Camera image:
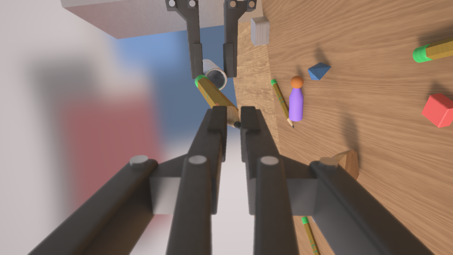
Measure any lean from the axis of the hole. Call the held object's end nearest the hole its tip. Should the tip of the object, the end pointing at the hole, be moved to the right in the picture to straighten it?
Yes

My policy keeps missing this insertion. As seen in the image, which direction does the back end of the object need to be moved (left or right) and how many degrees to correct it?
Left, 3 degrees

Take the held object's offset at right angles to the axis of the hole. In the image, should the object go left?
No
